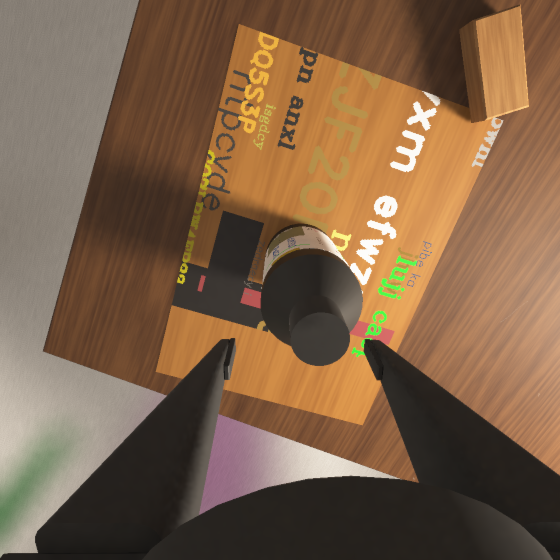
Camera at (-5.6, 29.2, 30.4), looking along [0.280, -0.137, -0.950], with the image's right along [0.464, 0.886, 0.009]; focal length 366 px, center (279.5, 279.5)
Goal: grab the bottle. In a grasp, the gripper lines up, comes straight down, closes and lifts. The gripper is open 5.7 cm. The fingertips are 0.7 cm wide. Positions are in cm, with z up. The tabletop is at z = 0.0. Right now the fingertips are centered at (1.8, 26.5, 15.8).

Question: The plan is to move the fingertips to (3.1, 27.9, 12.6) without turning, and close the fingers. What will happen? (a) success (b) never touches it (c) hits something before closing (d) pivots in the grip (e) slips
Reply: a

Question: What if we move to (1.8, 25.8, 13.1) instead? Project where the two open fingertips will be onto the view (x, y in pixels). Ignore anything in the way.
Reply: (230, 325) and (340, 325)

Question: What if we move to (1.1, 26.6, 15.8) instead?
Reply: (230, 329) and (360, 329)
